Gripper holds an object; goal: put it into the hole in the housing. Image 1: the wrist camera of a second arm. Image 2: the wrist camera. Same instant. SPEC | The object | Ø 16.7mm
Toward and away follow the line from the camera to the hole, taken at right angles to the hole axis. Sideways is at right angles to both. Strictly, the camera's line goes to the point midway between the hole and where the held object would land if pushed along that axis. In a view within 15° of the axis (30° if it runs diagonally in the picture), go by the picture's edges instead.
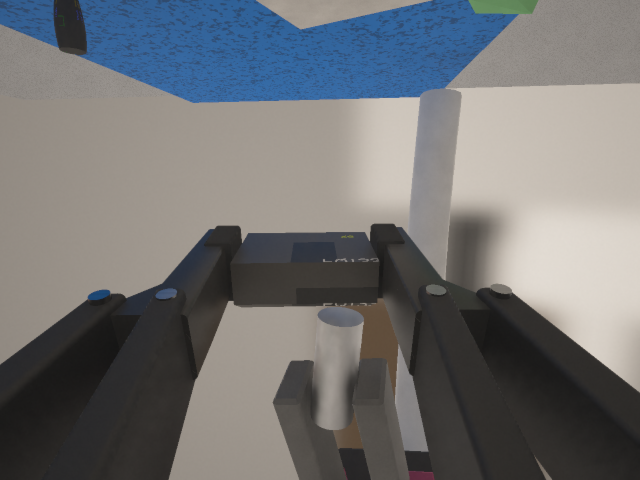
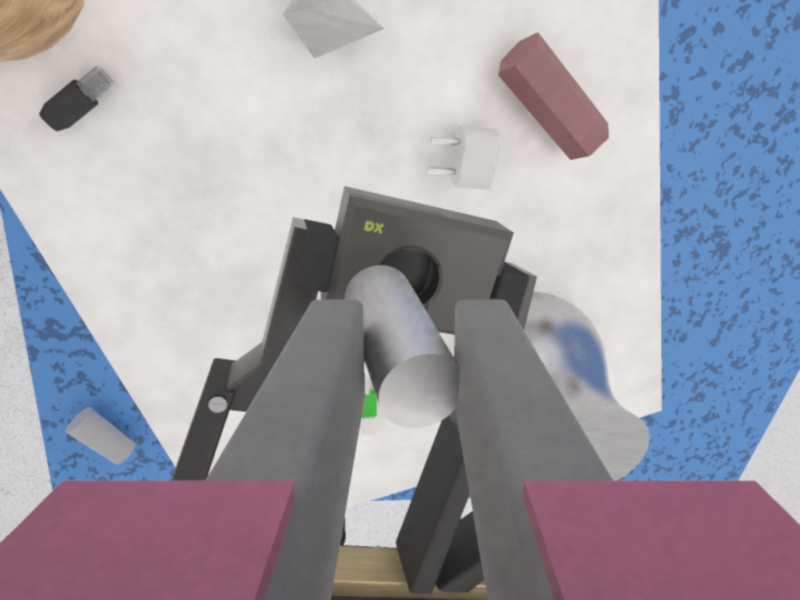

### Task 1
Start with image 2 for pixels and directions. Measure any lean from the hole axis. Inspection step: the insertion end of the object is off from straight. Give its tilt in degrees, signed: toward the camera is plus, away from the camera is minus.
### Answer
7°
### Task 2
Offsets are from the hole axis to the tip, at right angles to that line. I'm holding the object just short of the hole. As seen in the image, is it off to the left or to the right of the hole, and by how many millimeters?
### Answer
To the left, 9 mm
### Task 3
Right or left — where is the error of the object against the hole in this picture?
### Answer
Left
